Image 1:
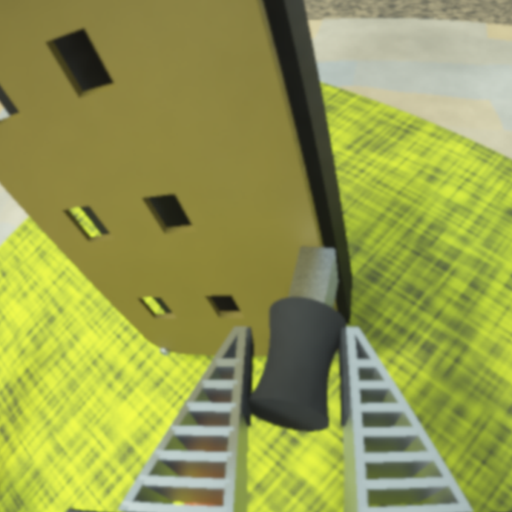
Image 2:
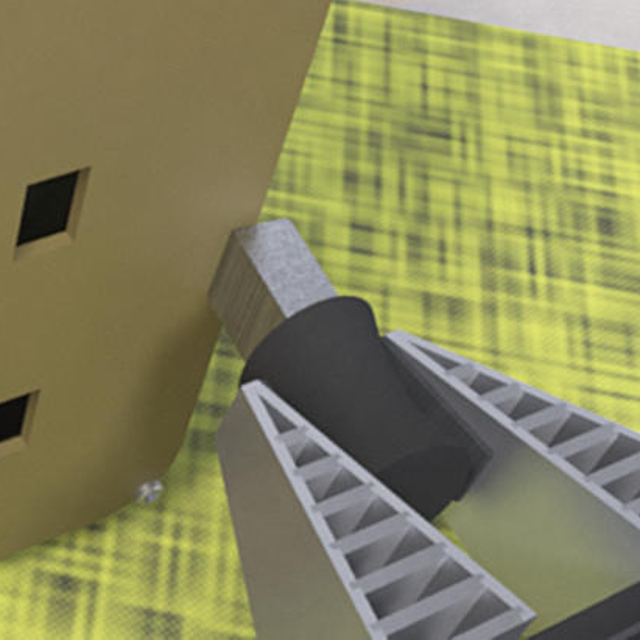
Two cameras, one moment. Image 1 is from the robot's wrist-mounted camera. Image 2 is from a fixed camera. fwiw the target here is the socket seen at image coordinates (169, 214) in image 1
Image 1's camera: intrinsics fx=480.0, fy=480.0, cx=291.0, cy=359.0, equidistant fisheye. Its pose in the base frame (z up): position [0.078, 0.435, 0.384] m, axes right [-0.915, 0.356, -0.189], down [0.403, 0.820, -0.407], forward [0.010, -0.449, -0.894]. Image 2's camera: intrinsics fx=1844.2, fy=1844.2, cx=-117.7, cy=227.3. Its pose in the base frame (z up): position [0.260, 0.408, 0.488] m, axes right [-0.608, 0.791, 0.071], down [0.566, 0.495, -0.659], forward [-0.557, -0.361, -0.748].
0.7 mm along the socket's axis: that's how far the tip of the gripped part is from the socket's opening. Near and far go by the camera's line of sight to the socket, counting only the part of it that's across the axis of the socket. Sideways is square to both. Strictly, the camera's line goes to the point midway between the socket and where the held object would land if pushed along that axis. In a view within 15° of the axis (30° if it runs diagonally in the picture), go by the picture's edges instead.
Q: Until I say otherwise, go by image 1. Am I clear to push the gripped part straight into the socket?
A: Not yet. Tilt the gripped part's back end 5° right and 2° closer to the camera, pivoting on its tip. Turn it 3° counterclockwise, as seen from its back end. Shift the gripped part 47.0 mm left and 9.1 mm closer to the camera. Then guide it straight in.
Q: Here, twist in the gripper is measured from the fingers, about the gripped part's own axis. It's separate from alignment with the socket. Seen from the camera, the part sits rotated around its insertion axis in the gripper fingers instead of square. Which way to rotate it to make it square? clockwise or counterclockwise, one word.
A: clockwise
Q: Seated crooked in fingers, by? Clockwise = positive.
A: -8°
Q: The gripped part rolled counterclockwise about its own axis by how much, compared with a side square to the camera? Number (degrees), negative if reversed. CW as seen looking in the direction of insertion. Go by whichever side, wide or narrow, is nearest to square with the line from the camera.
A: 12
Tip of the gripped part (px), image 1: [320, 262]
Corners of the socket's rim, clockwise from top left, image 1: [141, 197], [174, 193], [196, 231], [164, 234]
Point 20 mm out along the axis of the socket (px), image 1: [152, 271]
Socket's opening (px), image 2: [51, 214]
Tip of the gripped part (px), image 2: [245, 256]
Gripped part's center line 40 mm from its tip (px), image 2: [365, 451]
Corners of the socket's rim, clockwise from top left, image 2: [26, 185], [91, 165], [74, 242], [12, 262]
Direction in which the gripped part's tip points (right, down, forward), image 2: [-0.33, -0.72, 0.61]
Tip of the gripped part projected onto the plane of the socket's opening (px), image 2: [243, 253]
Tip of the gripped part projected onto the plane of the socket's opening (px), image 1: [320, 260]
